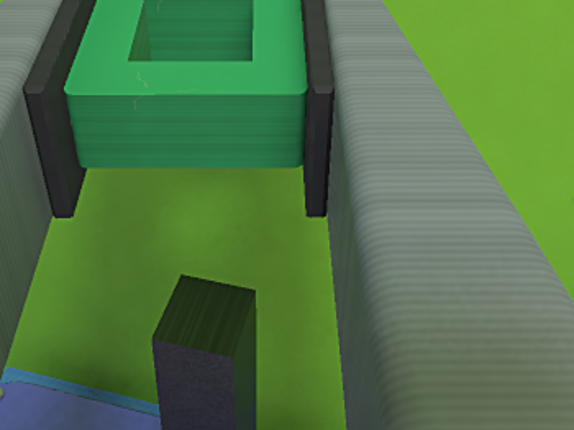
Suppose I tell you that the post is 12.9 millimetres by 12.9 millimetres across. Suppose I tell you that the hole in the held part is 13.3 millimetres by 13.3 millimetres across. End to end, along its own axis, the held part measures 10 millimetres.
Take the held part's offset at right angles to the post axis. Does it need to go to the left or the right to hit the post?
left

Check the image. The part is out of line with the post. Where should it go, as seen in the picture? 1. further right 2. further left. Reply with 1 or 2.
2

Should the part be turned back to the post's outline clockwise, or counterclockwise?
clockwise

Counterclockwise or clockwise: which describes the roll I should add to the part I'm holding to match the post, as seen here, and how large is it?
Clockwise, 15°.

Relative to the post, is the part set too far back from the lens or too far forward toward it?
Too far forward toward the lens, 3.6 mm.

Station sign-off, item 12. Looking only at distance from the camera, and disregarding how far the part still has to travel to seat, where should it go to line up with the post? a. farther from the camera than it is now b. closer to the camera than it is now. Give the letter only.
a

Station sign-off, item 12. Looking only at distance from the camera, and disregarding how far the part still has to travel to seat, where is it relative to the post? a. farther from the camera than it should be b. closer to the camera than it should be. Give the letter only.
b

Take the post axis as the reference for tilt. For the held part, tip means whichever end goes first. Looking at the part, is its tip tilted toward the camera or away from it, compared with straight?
away

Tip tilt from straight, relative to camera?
4° away from the camera.
